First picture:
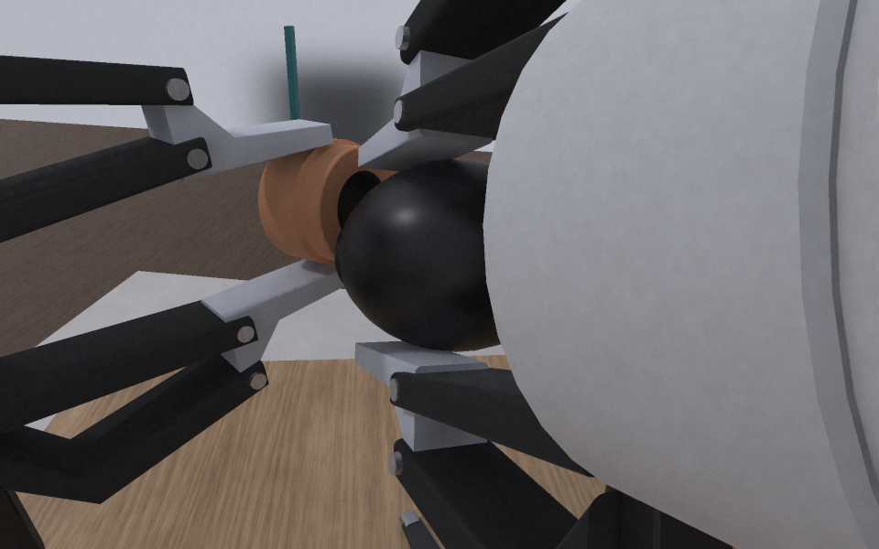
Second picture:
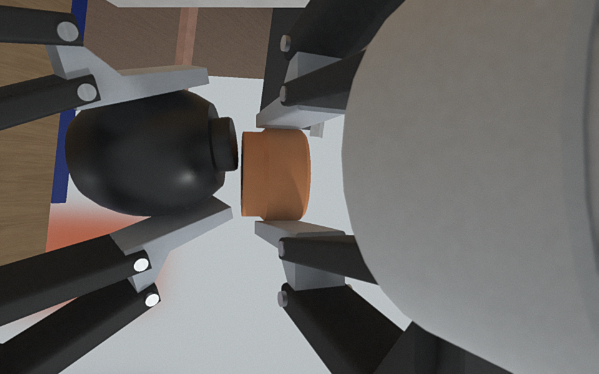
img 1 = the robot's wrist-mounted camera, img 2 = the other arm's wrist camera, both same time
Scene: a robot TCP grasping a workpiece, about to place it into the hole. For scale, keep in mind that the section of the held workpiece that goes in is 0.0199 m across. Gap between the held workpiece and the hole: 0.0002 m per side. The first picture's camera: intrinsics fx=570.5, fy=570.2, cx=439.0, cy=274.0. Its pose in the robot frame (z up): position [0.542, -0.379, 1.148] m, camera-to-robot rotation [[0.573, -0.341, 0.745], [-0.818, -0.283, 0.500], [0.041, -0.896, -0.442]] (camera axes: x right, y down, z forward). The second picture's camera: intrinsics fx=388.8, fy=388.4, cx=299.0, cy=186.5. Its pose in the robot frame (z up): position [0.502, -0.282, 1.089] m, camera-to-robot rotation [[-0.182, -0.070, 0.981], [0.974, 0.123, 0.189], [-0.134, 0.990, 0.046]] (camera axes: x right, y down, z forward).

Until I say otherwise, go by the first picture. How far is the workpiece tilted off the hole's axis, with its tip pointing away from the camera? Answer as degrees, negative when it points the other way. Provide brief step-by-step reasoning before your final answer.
If it were straight, the workpiece would be seen about 48° from end-on
It's seen about 54° from end-on
Its tail end leans 54 - 48 = 6° away from the camera, so its tip points towards the camera
Final answer: -6
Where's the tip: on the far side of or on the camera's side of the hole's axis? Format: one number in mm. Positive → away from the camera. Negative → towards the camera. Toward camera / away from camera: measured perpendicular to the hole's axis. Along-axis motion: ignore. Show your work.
The first picture: tip at (356, 255), hole at (362, 206)
The second picture: tip at (234, 143), hole at (241, 174)
Let g be the gap along the axis, d the offset away from the first picture's camera, and s the offset downward in the first picture
s ≈ 13.8 mm
In the first picture it looks 0.0 mm out along the axis: 0.75 g + 0.67 d - 0.04 s = 0.0
In the second picture it looks 2.9 mm out along the axis: 1.0 g + 0.03 d - 0.02 s = 2.9
Solving: g = 3.3 mm, d = -2.8 mm
Final answer: -2.8
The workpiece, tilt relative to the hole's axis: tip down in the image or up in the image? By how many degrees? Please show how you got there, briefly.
Tip at (356, 255)
30 mm back along its center line: (453, 256)
If it were straight, that would be at (445, 275)
The difference has a component of 20.5 px up in the image
At about 4.02 px/mm, that's 20.5 / 4.02 = 5.1 mm
Its tail end leans asin(5.1 / 30) = 10° that way, so its tip points down in the image
Final answer: 10 degrees down
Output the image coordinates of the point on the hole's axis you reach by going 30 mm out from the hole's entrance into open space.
(451, 220)
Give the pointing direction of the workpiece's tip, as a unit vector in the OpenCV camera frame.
[-0.88, -0.02, 0.47]
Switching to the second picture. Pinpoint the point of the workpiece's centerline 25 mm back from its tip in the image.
(166, 150)
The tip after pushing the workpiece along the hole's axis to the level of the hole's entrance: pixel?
(243, 144)
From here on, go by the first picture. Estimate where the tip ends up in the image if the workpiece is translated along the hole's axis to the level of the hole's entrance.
(347, 254)
